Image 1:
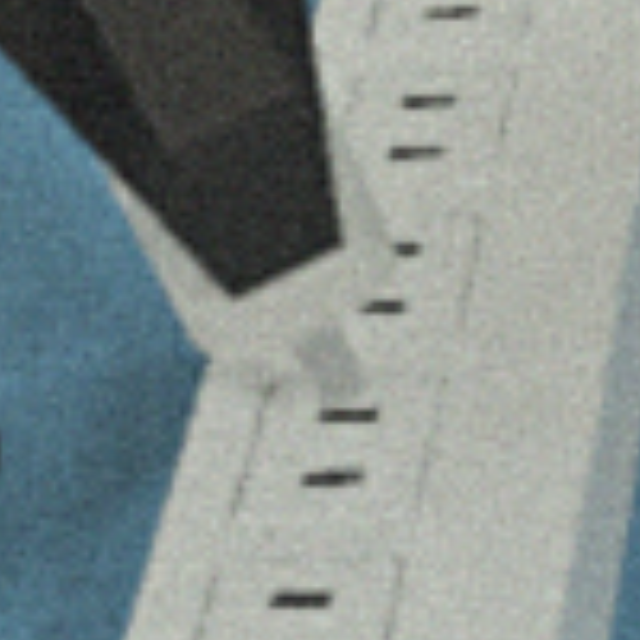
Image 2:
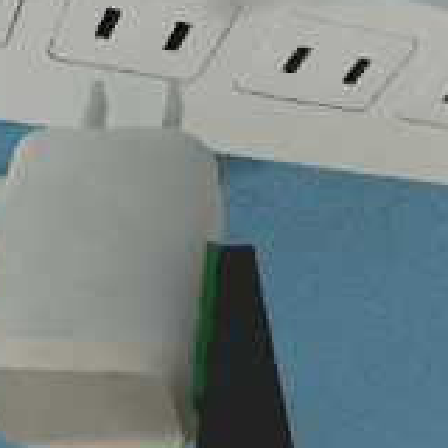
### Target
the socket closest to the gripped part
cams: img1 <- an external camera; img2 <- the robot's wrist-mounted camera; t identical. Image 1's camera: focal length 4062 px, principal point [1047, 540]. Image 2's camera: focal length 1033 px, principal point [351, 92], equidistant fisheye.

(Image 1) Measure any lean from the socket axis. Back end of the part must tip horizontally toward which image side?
Right
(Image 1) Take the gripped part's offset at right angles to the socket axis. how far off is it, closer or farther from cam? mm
closer, 1.3 mm
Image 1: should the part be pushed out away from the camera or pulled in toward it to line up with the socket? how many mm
pushed out away from the camera, 1.3 mm
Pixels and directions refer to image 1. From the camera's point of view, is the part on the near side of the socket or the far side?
The near side.
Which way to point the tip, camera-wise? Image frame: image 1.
Toward the camera.
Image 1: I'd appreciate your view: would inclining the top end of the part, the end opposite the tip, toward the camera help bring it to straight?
No
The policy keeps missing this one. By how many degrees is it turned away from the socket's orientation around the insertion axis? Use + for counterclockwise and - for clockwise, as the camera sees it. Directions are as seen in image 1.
27°
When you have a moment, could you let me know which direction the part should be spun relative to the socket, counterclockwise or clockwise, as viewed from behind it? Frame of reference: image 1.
Clockwise
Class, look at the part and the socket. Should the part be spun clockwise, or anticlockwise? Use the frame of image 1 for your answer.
clockwise
